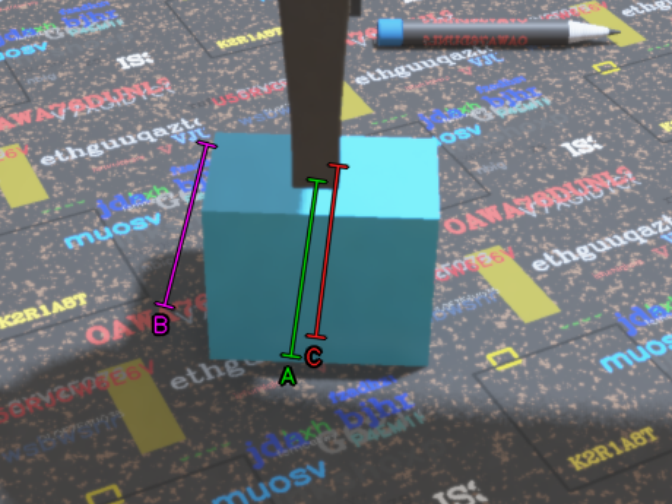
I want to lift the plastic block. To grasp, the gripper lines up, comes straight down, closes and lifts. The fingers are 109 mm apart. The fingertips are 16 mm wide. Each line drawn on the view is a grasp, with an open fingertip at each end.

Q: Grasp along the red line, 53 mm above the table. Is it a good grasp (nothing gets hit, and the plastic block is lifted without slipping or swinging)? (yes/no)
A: yes
